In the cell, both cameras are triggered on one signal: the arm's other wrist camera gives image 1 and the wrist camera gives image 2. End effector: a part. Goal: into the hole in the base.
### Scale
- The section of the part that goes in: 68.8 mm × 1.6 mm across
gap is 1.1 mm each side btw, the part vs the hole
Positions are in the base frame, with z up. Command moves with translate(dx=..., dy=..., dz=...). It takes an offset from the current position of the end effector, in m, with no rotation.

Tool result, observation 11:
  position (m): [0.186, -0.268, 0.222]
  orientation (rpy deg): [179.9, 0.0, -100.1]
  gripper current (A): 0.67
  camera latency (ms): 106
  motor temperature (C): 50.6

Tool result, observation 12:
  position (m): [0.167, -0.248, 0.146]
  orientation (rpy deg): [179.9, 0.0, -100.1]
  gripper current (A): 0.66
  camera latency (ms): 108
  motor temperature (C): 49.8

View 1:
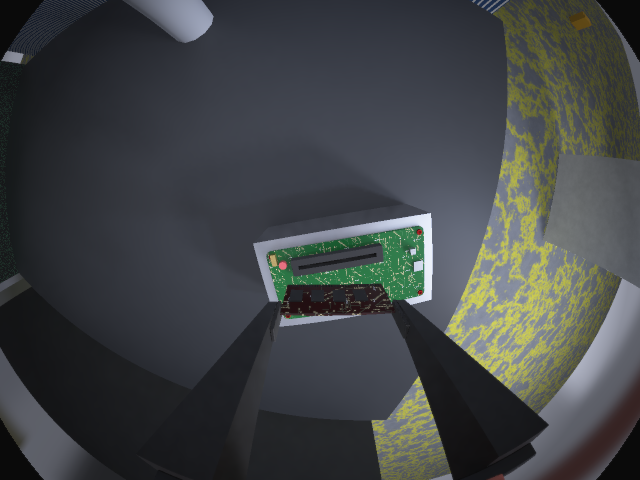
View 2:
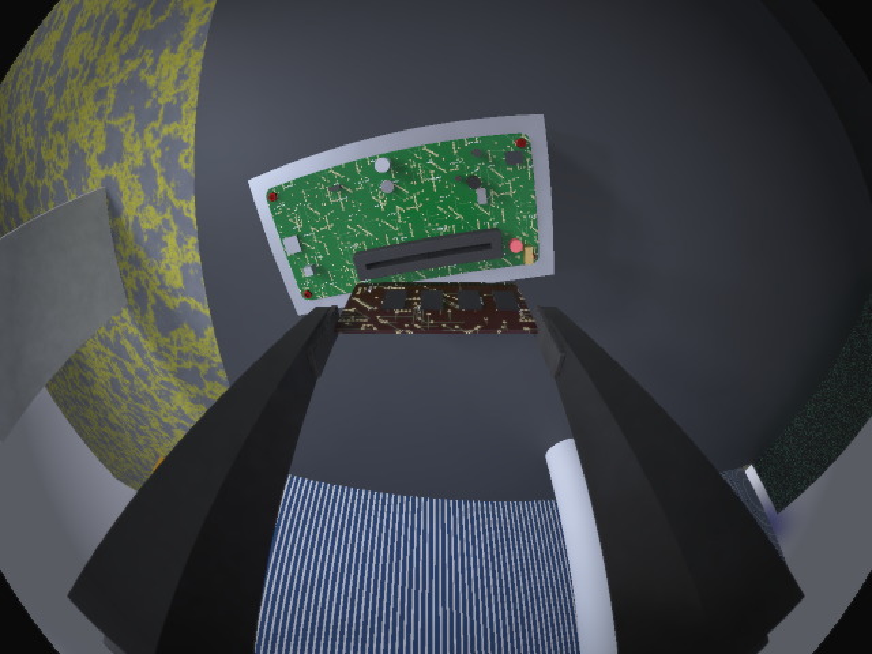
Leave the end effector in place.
translate(dx=0.000, dy=0.000, dz=0.000)
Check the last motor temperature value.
49.8 C
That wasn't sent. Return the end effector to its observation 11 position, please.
translate(dx=0.019, dy=-0.020, dz=0.076)
